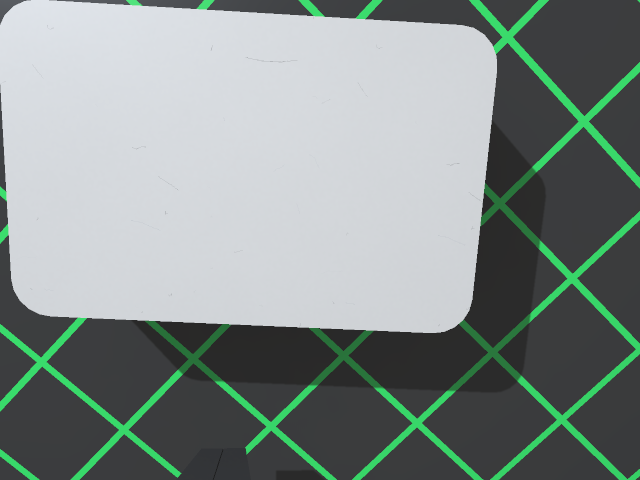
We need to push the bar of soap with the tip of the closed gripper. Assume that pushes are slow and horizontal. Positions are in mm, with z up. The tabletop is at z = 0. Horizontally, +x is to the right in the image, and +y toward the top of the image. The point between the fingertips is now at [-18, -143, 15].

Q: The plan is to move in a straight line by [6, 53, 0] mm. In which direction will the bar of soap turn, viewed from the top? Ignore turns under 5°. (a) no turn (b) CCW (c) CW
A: a

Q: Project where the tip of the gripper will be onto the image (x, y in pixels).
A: [248, 222]

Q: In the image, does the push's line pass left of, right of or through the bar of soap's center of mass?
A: Through it
